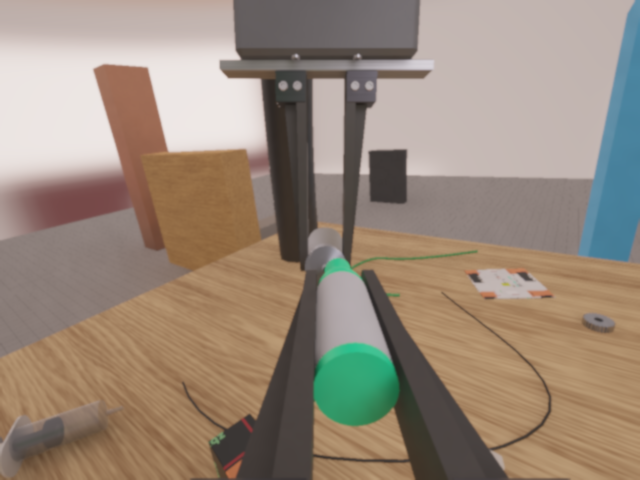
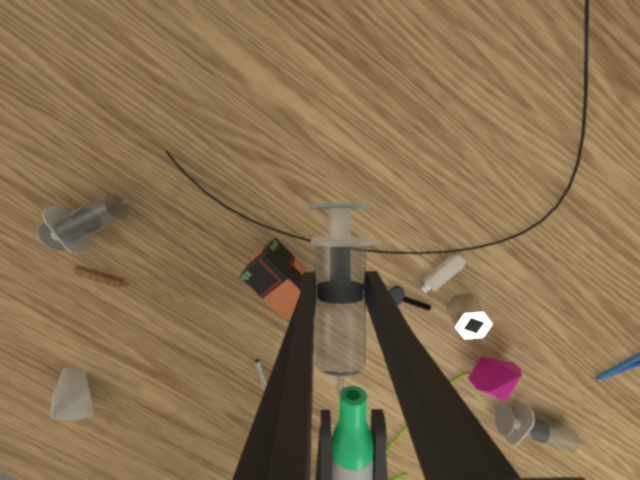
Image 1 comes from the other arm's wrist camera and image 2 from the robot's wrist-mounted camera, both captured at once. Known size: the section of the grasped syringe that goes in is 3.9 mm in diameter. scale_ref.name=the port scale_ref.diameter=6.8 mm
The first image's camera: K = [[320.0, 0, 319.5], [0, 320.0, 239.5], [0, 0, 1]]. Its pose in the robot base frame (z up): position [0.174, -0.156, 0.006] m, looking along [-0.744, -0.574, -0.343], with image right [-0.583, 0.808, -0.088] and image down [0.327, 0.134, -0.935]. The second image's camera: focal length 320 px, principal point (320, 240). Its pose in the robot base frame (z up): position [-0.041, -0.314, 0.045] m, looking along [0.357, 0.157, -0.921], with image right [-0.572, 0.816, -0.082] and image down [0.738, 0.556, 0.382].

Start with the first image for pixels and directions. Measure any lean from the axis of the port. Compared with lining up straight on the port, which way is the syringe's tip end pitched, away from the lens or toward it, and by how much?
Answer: Toward the lens, 12°
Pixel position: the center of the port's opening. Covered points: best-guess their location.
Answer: (337, 269)
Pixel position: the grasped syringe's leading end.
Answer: (326, 269)
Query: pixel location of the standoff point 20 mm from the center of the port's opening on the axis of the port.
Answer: (335, 258)
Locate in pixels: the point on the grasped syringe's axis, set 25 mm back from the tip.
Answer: (325, 265)
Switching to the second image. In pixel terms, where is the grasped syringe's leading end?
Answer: (340, 393)
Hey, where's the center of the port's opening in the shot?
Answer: (353, 394)
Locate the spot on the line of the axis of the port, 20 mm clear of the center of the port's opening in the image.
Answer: (354, 356)
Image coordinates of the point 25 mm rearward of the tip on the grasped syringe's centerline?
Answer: (340, 340)
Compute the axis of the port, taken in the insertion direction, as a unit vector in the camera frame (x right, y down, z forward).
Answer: [0.01, 0.96, 0.27]
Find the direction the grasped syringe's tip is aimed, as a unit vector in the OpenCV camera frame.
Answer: [0.01, 1.00, 0.06]
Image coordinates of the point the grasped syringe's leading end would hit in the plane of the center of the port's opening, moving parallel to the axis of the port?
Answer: (340, 394)
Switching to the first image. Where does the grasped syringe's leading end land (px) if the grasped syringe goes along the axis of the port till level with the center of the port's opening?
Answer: (326, 270)
